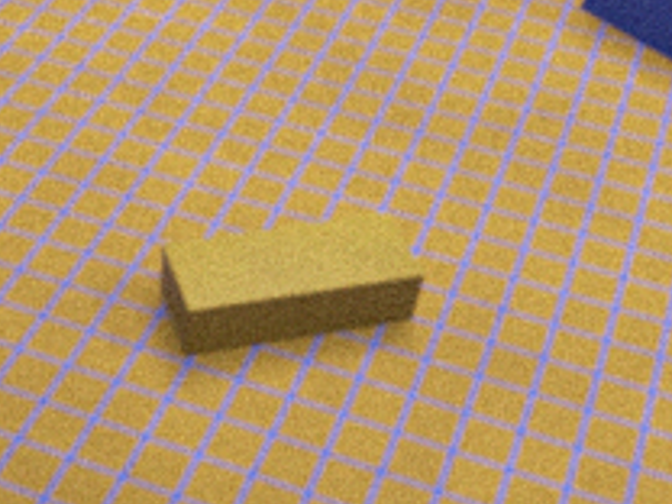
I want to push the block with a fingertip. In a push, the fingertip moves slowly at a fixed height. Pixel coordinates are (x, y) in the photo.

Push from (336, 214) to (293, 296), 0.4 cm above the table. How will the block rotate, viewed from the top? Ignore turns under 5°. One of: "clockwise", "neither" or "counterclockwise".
clockwise
